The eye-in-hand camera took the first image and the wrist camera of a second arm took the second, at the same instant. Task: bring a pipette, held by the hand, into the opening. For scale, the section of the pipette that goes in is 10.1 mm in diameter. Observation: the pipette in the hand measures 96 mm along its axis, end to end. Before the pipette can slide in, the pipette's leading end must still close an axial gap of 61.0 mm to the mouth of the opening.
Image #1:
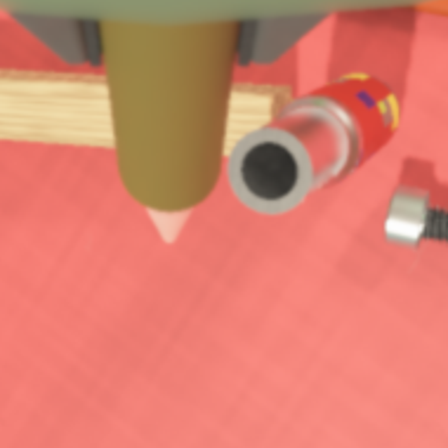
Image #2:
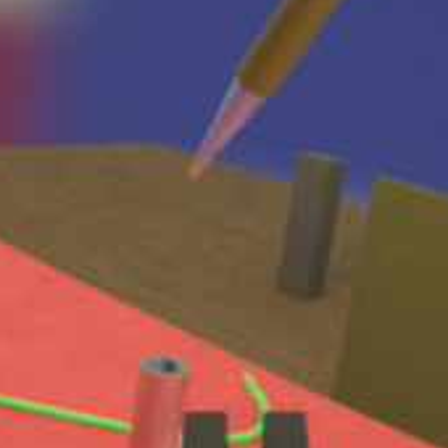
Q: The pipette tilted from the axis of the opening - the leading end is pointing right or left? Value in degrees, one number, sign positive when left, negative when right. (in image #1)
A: 16.2

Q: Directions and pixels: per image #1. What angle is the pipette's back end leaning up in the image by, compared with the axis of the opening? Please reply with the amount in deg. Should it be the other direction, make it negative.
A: 25.5

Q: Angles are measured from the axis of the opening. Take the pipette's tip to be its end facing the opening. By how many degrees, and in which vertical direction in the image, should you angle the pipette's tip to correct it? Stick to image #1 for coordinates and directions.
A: 25.5° up
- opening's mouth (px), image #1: [269, 171]
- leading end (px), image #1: [169, 235]
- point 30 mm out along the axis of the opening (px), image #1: [227, 198]
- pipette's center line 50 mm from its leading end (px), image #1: [169, 127]
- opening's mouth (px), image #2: [164, 365]
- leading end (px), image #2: [191, 176]
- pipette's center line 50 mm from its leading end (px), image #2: [280, 45]
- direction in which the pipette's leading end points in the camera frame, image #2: [-0.51, 0.71, 0.48]
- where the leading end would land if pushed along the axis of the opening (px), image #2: [164, 365]
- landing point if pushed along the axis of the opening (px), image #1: [269, 171]
